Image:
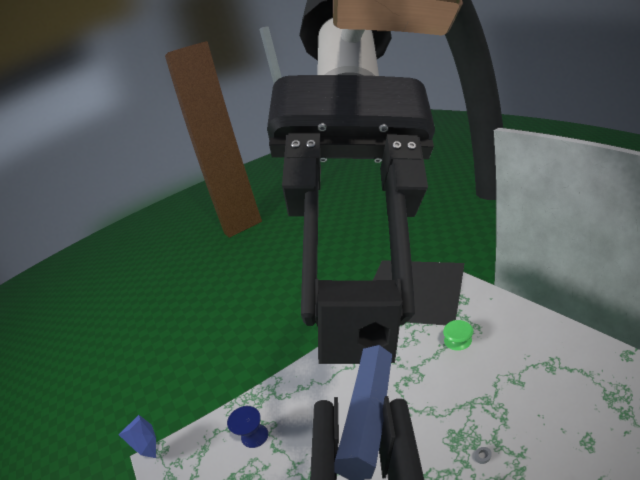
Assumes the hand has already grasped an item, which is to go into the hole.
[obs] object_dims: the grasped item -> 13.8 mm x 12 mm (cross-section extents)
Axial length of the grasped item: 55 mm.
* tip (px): [376, 358]
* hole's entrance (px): [373, 336]
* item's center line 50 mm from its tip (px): [356, 455]
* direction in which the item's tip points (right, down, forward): [0.24, -0.34, 0.91]
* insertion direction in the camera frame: [0.02, -0.34, 0.94]
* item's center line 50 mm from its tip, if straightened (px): [392, 455]
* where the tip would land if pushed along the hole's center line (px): [373, 340]
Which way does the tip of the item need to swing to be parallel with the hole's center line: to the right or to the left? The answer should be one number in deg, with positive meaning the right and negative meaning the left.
-12
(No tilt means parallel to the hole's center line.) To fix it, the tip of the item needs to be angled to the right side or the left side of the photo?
It needs to be angled to the left side.
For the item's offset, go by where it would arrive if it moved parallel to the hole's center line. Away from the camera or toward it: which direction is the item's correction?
Toward the camera.
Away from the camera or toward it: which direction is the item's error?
Away from the camera.
